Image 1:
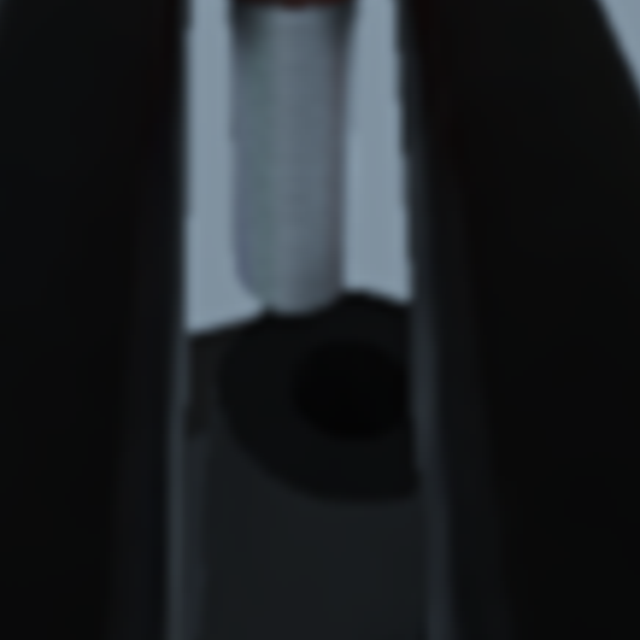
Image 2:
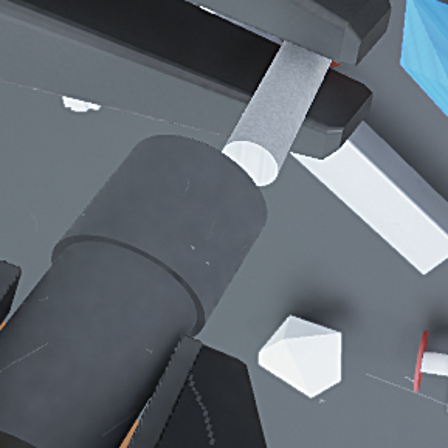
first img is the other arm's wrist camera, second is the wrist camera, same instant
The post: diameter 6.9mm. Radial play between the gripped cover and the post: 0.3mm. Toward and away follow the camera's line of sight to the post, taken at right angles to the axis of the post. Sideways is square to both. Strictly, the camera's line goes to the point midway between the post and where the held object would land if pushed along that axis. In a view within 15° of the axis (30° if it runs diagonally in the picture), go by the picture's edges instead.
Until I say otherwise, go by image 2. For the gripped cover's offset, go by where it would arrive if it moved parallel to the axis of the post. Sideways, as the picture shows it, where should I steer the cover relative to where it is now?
Further right
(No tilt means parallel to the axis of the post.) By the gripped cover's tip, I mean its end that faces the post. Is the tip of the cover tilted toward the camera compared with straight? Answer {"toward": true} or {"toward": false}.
{"toward": true}
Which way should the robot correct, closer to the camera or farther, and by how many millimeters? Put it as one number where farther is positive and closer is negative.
+2.6 mm
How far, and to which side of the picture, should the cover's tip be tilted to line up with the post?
4° to the left
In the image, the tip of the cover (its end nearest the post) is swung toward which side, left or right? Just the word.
right
